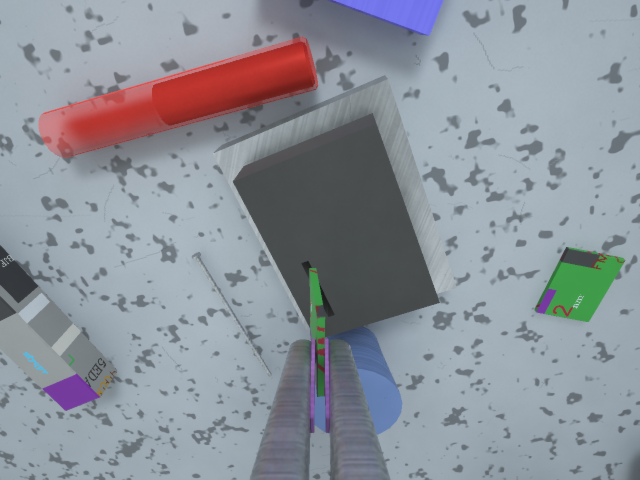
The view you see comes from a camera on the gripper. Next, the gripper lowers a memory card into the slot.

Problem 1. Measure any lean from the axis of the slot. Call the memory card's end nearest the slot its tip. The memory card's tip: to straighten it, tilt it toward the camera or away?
Toward, by 9°.
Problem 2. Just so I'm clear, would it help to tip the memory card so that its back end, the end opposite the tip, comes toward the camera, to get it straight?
No
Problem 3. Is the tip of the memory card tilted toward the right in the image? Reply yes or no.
no
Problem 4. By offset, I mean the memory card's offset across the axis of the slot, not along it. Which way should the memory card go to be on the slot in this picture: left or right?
right
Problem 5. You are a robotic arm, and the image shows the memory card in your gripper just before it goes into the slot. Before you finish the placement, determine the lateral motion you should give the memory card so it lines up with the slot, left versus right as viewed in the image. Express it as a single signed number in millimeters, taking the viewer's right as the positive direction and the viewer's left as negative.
+1.5 mm
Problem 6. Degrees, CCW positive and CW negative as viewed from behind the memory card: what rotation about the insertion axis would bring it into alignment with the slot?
23°
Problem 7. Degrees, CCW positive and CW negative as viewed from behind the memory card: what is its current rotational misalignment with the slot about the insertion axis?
-23°
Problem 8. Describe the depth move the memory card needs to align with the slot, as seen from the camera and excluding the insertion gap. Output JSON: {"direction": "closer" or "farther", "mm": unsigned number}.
{"direction": "farther", "mm": 3.6}
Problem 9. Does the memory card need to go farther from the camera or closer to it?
Farther from the camera, by 3.6 mm.
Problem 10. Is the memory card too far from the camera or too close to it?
Too close to the camera, by 3.6 mm.
